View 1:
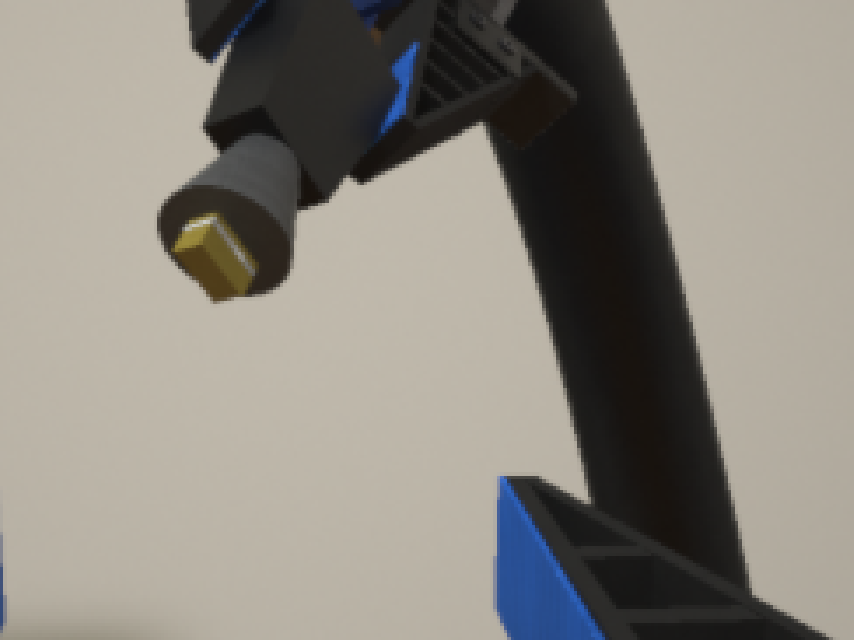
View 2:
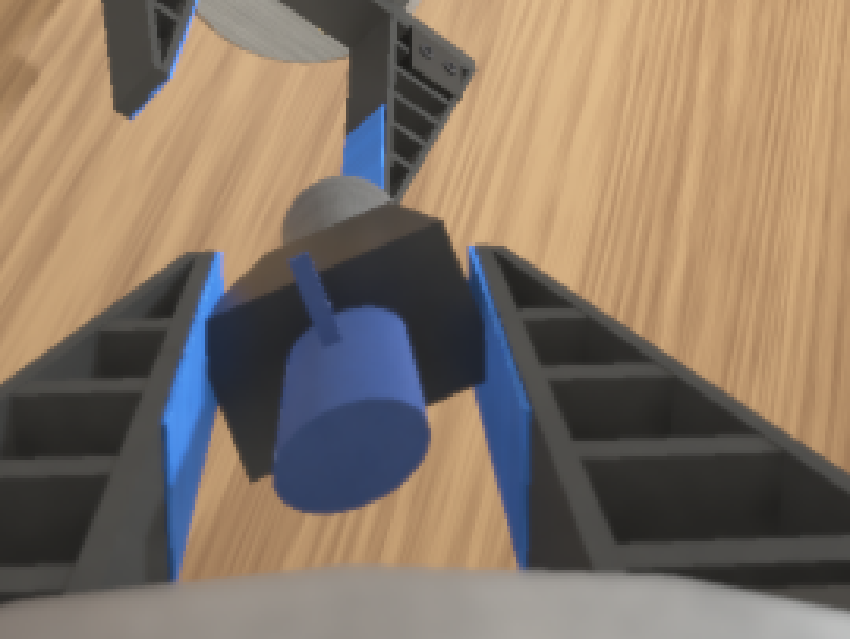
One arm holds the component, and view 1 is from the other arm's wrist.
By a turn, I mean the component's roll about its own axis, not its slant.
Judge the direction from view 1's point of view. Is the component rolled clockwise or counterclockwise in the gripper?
clockwise
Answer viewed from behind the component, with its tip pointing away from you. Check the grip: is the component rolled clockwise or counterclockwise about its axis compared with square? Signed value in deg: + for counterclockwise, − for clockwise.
+21
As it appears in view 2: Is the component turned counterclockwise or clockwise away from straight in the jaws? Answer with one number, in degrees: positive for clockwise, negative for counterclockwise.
-21
